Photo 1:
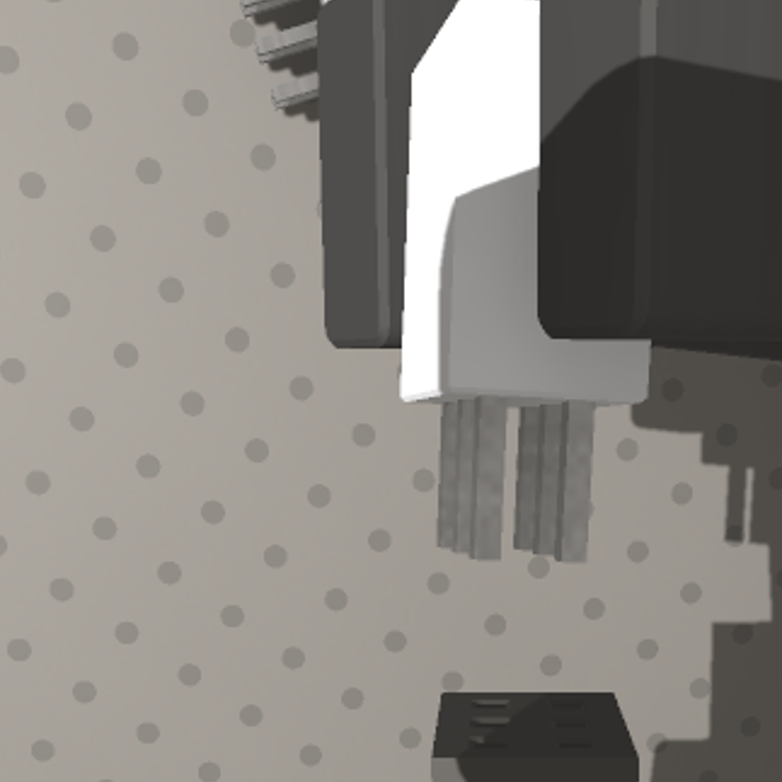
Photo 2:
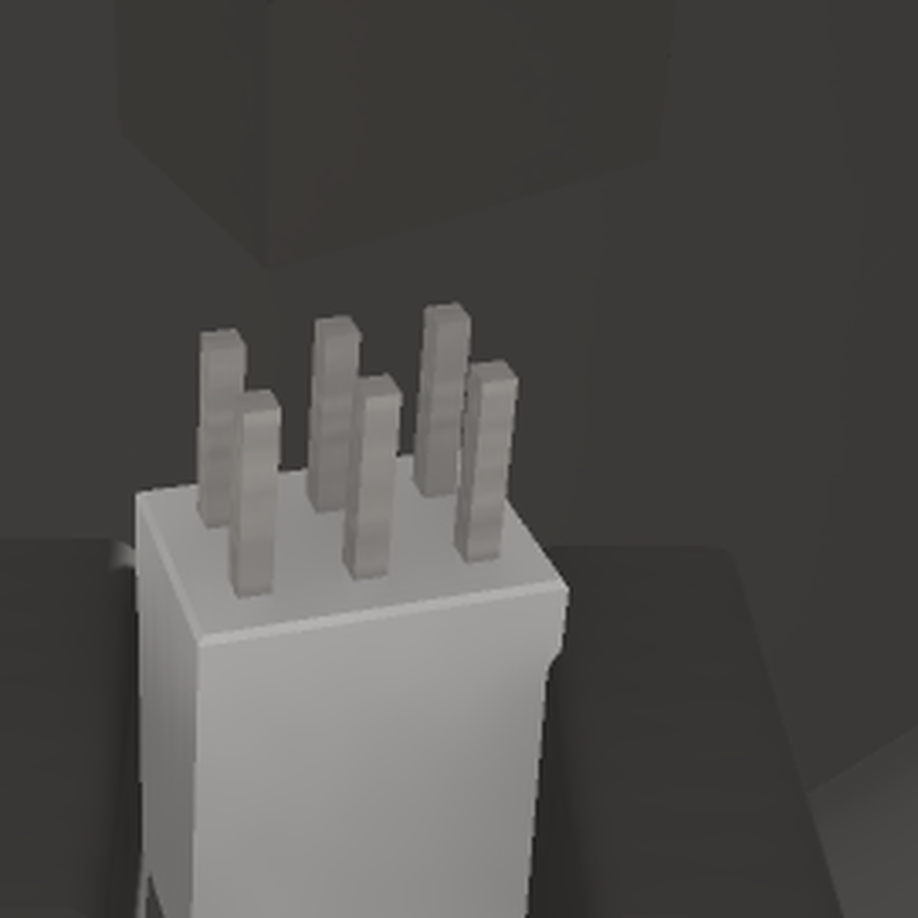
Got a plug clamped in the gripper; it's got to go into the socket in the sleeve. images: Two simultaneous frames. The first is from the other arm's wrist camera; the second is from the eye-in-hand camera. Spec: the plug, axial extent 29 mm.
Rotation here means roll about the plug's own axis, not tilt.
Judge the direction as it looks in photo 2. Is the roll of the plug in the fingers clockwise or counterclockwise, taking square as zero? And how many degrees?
counterclockwise, 17°
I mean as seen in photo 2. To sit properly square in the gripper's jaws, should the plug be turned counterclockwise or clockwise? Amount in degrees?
clockwise, 17°
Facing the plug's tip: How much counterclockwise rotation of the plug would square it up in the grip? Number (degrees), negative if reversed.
-17
